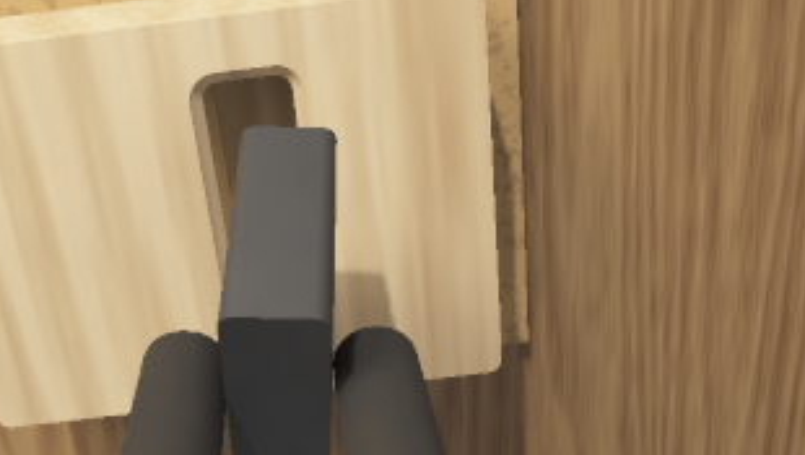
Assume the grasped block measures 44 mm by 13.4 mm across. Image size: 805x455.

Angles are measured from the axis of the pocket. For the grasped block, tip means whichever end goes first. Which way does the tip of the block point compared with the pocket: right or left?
Right
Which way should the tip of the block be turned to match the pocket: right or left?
Left
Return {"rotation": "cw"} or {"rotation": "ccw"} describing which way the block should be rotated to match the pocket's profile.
{"rotation": "ccw"}
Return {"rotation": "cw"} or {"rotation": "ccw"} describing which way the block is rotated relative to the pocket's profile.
{"rotation": "cw"}
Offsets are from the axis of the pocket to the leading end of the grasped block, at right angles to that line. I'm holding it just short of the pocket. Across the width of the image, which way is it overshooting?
To the right.
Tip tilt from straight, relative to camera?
23° toward the camera.
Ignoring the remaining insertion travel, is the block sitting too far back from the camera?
No.
